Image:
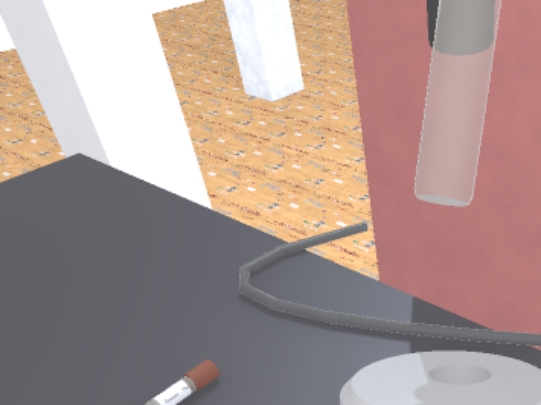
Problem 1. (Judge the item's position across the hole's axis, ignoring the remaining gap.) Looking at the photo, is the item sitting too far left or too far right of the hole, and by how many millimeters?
Too far left, 3 mm
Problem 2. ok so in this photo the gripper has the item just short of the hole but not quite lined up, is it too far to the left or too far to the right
too far to the left
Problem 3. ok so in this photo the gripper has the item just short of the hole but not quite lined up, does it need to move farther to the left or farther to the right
farther to the right
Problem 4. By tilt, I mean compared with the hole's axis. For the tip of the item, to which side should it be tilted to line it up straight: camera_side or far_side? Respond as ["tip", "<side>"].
["tip", "far_side"]
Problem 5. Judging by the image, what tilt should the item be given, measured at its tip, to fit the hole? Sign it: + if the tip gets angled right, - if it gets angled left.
8°
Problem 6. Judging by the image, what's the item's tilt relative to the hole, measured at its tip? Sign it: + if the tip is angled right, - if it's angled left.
-8°
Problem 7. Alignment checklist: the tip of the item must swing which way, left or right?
right
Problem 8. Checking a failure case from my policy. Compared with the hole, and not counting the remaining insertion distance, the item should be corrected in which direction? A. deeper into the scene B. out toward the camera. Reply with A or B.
B
